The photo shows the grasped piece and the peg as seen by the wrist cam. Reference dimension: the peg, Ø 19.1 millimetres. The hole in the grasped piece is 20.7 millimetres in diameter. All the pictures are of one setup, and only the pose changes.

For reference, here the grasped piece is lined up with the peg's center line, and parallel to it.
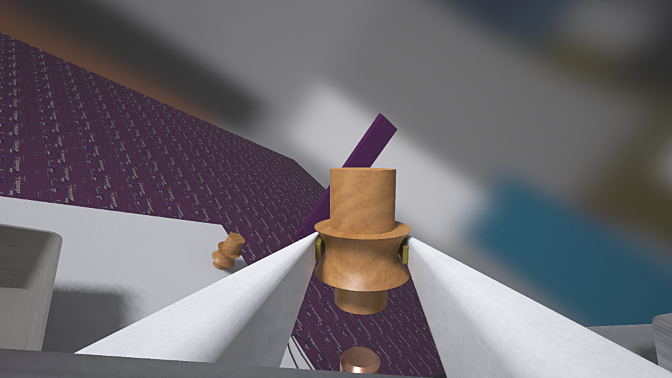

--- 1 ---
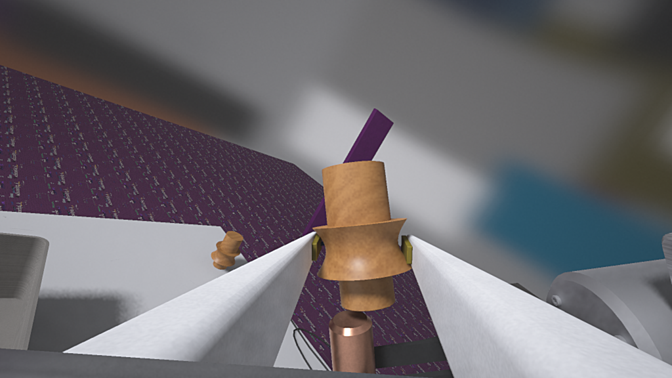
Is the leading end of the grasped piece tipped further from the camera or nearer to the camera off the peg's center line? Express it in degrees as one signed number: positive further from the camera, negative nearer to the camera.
-10
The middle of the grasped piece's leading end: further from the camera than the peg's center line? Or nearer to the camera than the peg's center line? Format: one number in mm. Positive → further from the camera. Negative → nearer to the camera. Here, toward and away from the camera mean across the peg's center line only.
3.7

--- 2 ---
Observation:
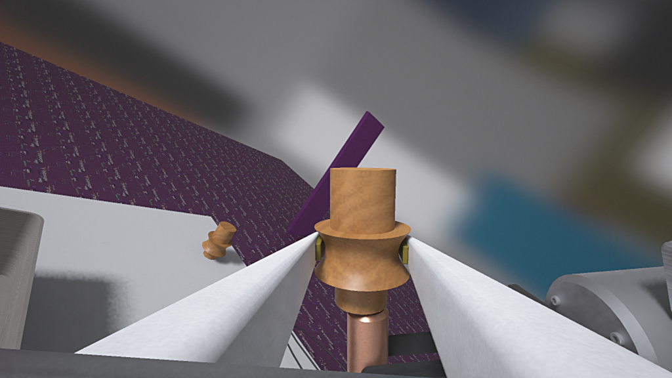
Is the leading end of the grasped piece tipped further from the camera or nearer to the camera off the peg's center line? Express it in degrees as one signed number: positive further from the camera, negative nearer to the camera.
0
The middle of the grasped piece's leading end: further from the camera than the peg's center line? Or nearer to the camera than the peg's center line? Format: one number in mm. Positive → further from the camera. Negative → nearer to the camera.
1.3

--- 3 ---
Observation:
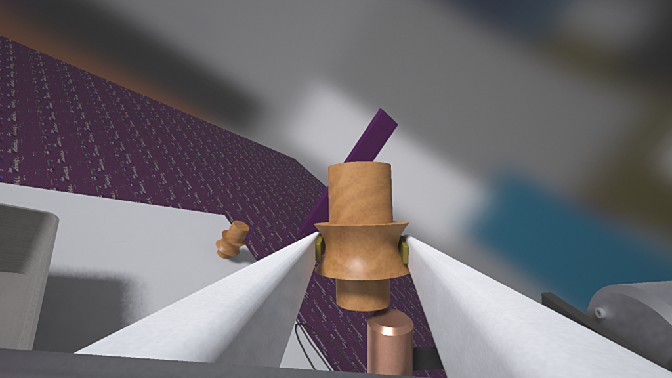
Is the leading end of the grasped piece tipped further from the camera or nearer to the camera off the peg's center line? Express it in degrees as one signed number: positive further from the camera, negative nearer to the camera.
-10
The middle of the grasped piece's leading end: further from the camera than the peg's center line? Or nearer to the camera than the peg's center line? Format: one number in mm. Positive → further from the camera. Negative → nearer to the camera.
7.3
